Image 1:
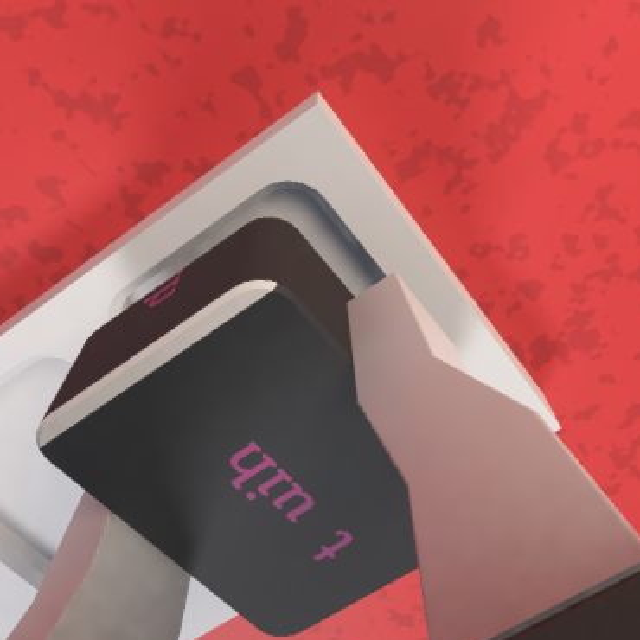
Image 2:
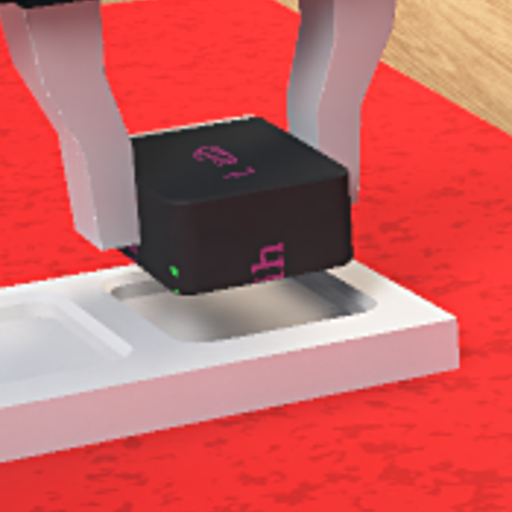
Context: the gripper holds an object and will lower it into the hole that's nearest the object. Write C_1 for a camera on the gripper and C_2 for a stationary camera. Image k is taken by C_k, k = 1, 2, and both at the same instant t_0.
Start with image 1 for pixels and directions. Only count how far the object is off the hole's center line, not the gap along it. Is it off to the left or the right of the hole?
left

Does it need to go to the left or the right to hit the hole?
right

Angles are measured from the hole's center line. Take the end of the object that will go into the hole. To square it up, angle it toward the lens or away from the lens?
Away from the lens

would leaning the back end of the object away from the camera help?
no

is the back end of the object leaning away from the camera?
yes
